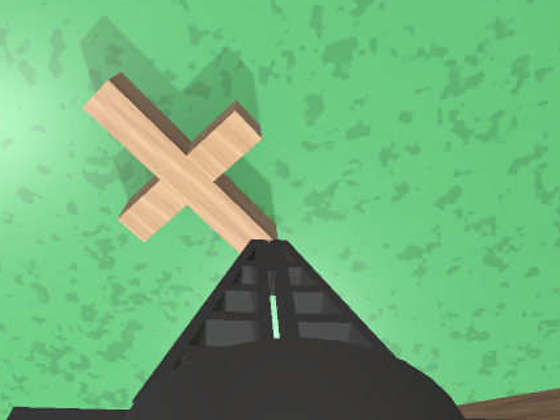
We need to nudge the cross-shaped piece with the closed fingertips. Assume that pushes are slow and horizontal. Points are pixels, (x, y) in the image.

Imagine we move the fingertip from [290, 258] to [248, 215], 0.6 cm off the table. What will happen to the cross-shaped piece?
It slides along with almost no turn.
